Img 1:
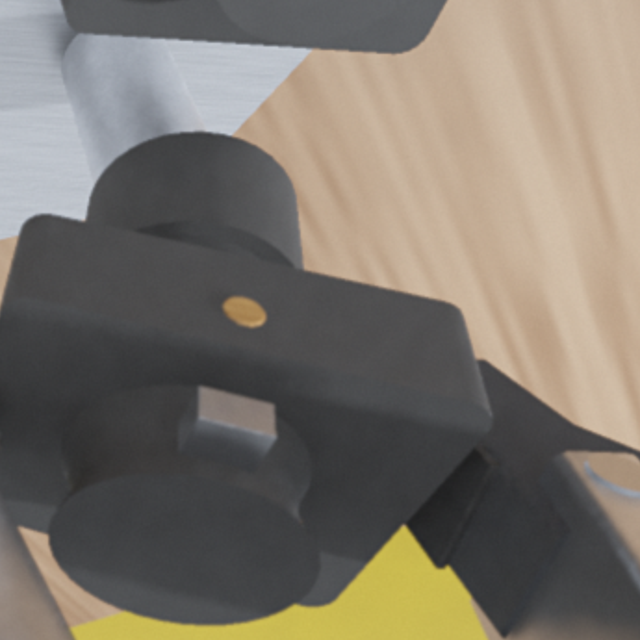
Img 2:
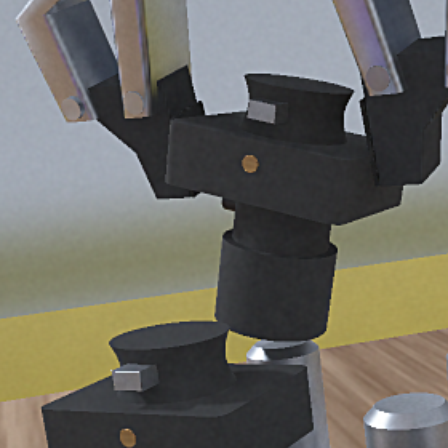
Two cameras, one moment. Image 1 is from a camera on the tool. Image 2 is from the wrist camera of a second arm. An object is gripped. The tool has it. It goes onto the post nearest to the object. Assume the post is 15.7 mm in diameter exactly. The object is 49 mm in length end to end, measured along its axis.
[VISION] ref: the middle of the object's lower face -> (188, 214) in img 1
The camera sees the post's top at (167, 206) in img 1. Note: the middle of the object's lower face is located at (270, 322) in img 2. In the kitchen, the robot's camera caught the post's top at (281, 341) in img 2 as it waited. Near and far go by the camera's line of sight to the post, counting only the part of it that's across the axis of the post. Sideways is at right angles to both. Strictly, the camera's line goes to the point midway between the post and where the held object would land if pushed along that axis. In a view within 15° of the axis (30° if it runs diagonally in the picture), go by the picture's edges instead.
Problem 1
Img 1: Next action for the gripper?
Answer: Tilt the object's rear end 13° right and 8° farther from the camera, pivoting on its leading end. Move the object 1.8 mm left and 1.7 mm farther from the camera. Then slide it straight on.
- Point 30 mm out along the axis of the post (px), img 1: (234, 382)
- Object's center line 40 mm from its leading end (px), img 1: (179, 469)
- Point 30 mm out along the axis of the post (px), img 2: (264, 200)
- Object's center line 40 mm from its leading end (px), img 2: (293, 131)
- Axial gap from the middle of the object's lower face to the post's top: 4.8 mm
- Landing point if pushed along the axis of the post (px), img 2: (273, 344)
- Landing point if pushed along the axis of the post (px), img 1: (178, 191)
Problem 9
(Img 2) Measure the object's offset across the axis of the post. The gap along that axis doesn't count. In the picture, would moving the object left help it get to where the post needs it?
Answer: No
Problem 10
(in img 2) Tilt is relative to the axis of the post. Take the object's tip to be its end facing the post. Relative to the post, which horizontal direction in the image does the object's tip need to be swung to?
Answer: Right
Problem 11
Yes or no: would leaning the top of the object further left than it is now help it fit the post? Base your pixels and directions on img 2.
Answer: yes
